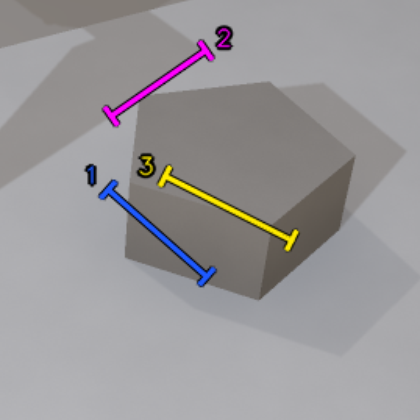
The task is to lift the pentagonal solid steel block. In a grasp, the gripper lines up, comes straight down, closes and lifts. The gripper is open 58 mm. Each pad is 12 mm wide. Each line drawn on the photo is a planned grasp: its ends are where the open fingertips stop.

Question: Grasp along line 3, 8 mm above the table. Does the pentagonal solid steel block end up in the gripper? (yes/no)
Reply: no
